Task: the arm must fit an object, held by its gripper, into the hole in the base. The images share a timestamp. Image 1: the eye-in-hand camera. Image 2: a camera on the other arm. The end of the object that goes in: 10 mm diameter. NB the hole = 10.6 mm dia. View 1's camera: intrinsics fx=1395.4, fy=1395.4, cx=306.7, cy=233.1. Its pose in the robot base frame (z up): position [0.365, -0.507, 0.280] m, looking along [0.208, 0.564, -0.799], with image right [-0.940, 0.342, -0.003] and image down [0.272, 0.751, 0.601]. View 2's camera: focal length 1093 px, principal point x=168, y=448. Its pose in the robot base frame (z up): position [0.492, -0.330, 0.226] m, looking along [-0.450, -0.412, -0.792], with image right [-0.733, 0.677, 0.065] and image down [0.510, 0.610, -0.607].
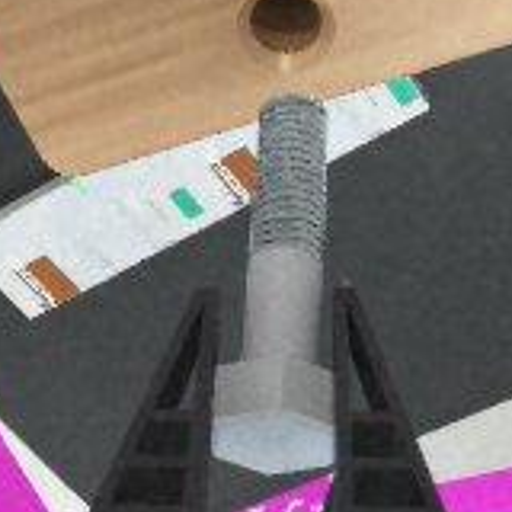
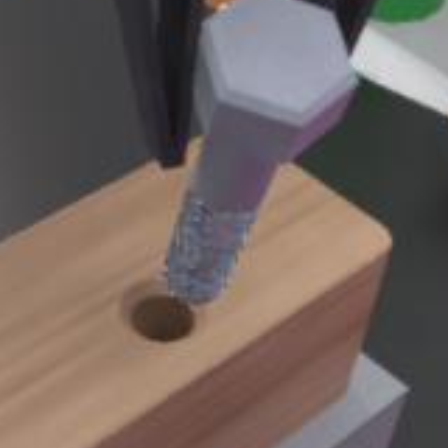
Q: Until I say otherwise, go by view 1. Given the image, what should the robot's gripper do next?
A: Swing the object's rear end 19.3° toward the camera, pivoting on its tip. Move the object 2 mm left and 6 mm toward the camera. Then push it straight in.
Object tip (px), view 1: x=294, y=114
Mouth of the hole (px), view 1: x=285, y=28
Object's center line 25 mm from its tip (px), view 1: x=285, y=263
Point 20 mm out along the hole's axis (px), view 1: x=283, y=100
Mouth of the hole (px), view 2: x=163, y=310
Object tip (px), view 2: x=194, y=276
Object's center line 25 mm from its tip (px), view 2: x=228, y=185
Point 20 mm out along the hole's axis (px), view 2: x=172, y=213
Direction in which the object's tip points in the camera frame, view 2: [-0.15, 0.32, 0.94]
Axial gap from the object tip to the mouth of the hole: 13 mm
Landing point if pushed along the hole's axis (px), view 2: x=187, y=336
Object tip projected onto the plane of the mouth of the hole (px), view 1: x=295, y=67
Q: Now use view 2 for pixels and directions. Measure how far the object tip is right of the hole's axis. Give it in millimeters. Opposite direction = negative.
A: 4
